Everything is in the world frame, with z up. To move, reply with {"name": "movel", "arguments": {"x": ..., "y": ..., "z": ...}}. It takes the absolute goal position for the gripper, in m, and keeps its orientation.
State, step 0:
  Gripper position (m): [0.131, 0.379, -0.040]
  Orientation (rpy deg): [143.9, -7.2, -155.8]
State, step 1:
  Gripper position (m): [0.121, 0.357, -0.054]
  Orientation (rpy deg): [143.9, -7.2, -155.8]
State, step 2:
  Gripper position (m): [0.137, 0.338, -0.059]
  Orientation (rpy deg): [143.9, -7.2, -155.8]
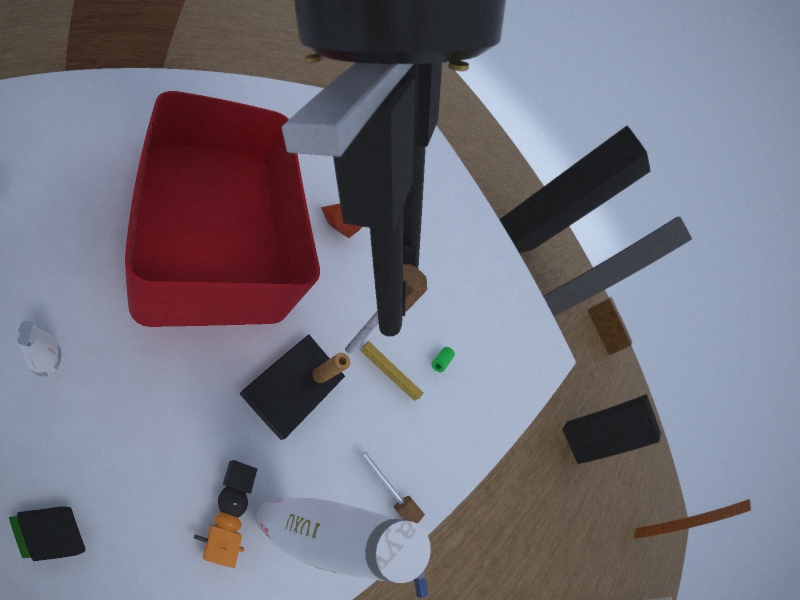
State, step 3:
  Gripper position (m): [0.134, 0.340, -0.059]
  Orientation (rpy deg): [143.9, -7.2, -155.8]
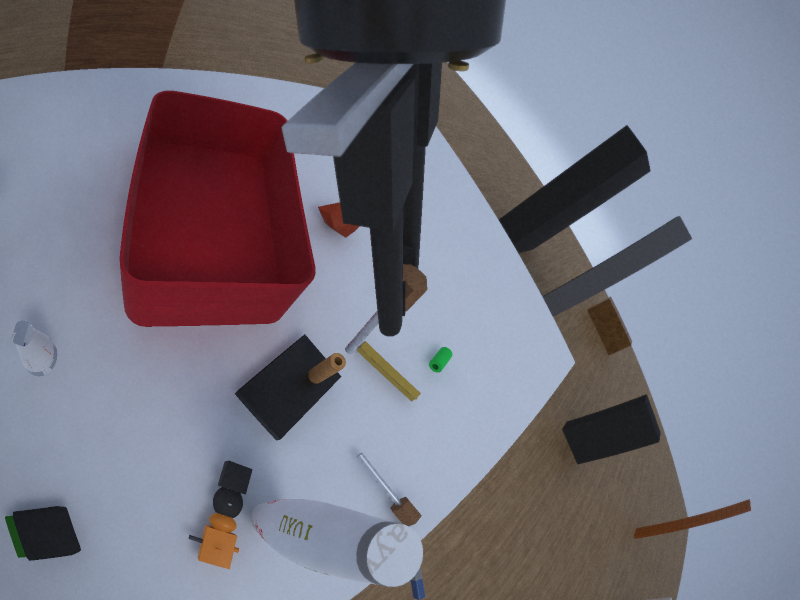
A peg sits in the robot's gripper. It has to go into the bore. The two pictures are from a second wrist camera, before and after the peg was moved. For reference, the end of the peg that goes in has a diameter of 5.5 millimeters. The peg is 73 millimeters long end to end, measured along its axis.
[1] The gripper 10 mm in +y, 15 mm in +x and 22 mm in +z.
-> {"name": "movel", "arguments": {"x": 0.149, "y": 0.350, "z": -0.037}}
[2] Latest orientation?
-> [143.9, -7.2, -155.8]
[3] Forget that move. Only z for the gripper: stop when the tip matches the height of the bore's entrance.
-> {"name": "movel", "arguments": {"x": 0.134, "y": 0.340, "z": -0.078}}
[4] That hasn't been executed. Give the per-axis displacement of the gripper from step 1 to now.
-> [0.013, -0.017, -0.005]
